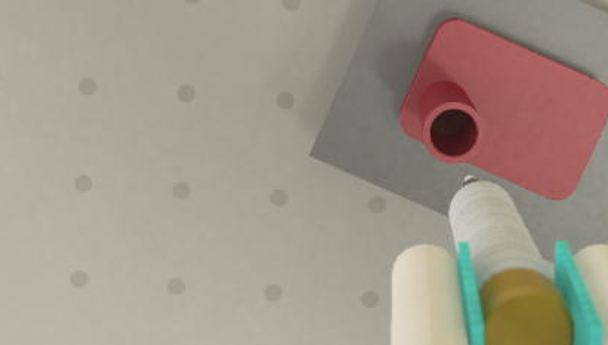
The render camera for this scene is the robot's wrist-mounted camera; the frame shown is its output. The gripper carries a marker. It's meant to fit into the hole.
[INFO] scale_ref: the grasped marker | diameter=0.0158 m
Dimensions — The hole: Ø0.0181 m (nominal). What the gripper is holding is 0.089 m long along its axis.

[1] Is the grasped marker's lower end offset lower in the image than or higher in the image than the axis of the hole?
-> higher

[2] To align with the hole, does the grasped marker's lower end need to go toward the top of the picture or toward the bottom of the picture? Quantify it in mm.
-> 2.1 mm down

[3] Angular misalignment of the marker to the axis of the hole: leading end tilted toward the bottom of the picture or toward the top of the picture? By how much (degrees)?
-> 0.2 degrees up

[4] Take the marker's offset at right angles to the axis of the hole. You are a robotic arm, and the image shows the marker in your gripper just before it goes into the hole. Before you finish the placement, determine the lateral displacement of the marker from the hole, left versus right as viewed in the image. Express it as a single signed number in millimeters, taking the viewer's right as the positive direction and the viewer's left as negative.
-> -1.2 mm

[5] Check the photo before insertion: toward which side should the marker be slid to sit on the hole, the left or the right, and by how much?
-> The right, 1.2 mm

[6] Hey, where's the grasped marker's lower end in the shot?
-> (468, 178)

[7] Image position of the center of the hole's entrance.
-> (454, 133)

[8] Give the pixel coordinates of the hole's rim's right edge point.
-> (477, 133)

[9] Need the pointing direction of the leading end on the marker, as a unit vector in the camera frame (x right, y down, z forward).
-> [0.00, -0.07, 1.00]

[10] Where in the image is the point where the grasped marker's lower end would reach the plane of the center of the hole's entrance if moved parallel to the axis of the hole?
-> (450, 127)
